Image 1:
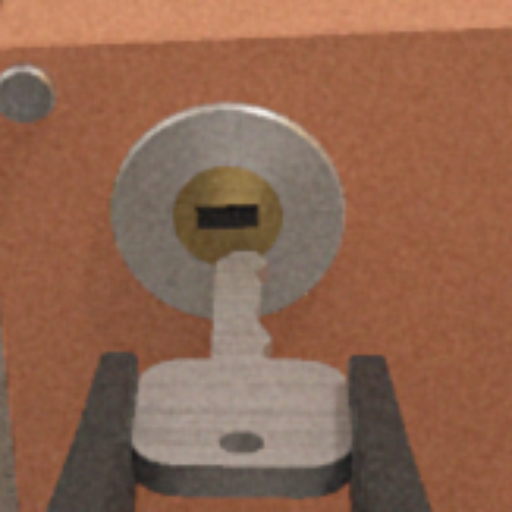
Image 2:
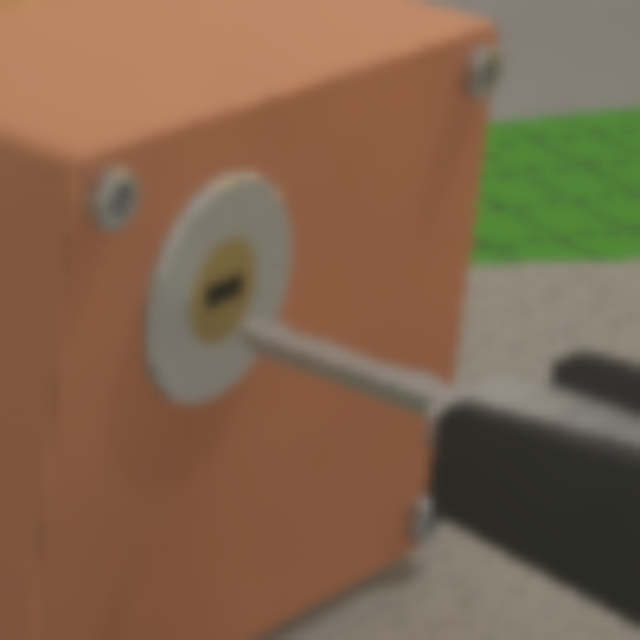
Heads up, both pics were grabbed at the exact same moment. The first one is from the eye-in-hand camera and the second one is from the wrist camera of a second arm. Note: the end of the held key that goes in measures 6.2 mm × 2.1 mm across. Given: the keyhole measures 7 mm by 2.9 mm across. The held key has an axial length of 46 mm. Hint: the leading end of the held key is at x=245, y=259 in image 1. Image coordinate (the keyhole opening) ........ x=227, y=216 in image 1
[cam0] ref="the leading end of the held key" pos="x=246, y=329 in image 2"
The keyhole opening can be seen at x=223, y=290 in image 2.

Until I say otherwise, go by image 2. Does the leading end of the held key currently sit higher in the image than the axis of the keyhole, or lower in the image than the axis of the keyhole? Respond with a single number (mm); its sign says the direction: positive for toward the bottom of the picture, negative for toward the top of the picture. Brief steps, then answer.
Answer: Tip at x=246, y=329, keyhole at x=223, y=290
Gap along the axis ≈ 2.2 mm
Pushed straight in, it lands at x=229, y=323
Its miss has a component of 27.9 px toward the bottom of the picture
Scale that way ≈ 9.19 px/mm
Offset = 27.9 / 9.19 = 3.0 mm
So: 3.0
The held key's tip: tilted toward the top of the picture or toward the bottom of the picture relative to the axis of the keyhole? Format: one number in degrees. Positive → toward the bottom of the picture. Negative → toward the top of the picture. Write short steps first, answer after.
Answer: Tip at x=246, y=329
20 mm back along its center line: x=404, y=386
If it were straight, that would be at x=404, y=389
The difference has a component of 3.5 px toward the top of the picture
At about 9.62 px/mm, that's 3.5 / 9.62 = 0.4 mm
Its rear end leans asin(0.4 / 20) = 1° that way, so its tip points toward the bottom of the picture
So: 1
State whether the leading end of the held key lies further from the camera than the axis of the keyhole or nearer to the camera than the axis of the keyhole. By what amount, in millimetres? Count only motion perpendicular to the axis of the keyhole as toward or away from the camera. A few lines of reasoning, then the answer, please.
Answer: Image 2: tip at x=246, y=329, keyhole at x=223, y=290
Image 1: tip at x=245, y=259, keyhole at x=227, y=216
Let g be the gap along the axis, d the offset away from image 2's camera, and s the offset downward in image 2
s ≈ 3.0 mm
In image 2 it looks 3.7 mm out along the axis: 0.86 g + 0.52 d = 3.7
In image 1 it looks 2.2 mm across the axis (right is positive): 0.94 d - 0.35 s = 2.2
Solving: g = 2.2 mm, d = 3.5 mm
So: 3.5 mm further
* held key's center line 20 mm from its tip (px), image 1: x=243, y=343
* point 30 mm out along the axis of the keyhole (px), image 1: x=222, y=346
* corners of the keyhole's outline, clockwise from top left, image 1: x=195, y=205, x=258, y=203, x=259, y=227, x=196, y=230
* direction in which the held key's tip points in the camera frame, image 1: [0.06, -0.30, 0.95]
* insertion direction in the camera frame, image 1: [0.06, -0.32, 0.95]
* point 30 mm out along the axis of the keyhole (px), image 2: x=465, y=381
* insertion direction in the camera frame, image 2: [-0.70, -0.22, 0.67]
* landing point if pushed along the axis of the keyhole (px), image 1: x=245, y=251
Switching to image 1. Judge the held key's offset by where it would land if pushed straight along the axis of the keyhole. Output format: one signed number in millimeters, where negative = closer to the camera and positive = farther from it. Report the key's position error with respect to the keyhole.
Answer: 4.1
